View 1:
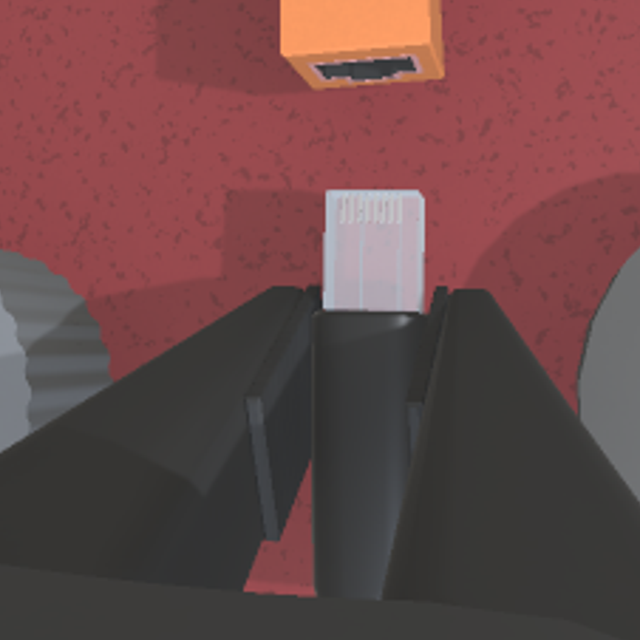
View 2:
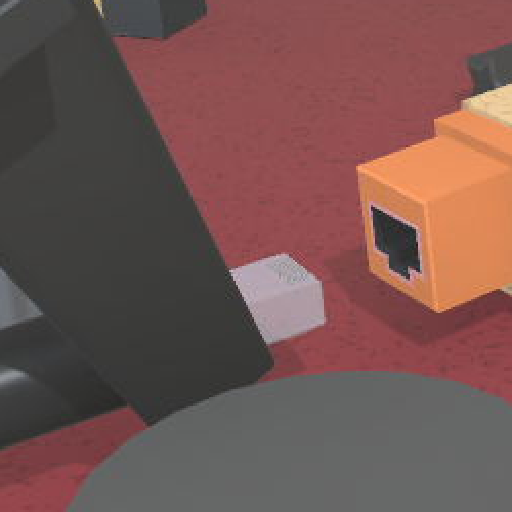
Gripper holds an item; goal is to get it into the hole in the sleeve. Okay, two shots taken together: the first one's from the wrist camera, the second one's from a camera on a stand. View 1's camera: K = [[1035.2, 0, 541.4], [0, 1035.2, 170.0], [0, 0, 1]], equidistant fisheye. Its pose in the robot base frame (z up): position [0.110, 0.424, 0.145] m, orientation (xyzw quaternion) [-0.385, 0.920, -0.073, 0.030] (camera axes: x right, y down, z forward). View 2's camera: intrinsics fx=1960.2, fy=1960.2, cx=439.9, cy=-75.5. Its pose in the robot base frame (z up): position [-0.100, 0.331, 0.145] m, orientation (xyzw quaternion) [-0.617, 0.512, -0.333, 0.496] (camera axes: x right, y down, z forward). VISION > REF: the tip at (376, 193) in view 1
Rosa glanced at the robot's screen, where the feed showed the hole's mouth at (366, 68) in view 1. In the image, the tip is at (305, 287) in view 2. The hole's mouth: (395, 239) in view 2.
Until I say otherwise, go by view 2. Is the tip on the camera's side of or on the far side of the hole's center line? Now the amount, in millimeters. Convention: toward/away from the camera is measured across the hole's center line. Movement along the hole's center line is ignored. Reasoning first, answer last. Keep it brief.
View 2: tip at (305, 287), hole at (395, 239)
View 1: tip at (376, 193), hole at (366, 68)
Let g be the gap along the axis, d the offset away from view 2's camera, and s the offset downward in view 2
s ≈ 1.7 mm
In view 2 it looks 14.4 mm out along the axis: 0.89 g + 0.46 d = 14.4
In view 1 it looks 0.5 mm across the axis (right is positive): -0.79 d + 0.62 s = 0.5
Solving: g = 15.8 mm, d = 0.7 mm
Answer: Far side, 0.7 mm
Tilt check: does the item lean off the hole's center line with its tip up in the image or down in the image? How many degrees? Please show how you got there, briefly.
Tip at (305, 287)
30 mm back along its center line: (109, 352)
If it were straight, that would be at (116, 362)
The difference has a component of 11.9 px up in the image
At about 7.45 px/mm, that's 11.9 / 7.45 = 1.6 mm
Its back end leans asin(1.6 / 30) = 3° that way, so its tip points down in the image
Answer: Down, 3°
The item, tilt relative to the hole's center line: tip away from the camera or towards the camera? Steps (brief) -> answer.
If it were straight, the item would be seen about 65° from end-on
It's seen about 69° from end-on
Its back end leans 69 - 65 = 4° away from the camera, so its tip points towards the camera
Answer: Towards
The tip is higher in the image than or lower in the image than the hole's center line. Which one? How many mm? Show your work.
Tip at (305, 287), hole at (395, 239)
Gap along the axis ≈ 15.9 mm
Pushed straight in, it lands at (397, 250)
Its miss has a component of 11.4 px down in the image
Scale that way ≈ 6.85 px/mm
Offset = 11.4 / 6.85 = 1.7 mm
Answer: Lower, 1.7 mm
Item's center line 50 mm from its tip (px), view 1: (374, 589)
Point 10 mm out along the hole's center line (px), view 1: (370, 145)
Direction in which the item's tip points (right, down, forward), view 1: [0.00, -0.98, 0.18]
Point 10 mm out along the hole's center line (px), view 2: (338, 261)
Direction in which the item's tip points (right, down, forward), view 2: [0.86, -0.21, 0.47]
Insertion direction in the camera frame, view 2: [0.82, -0.24, 0.53]
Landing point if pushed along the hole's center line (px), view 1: (370, 71)
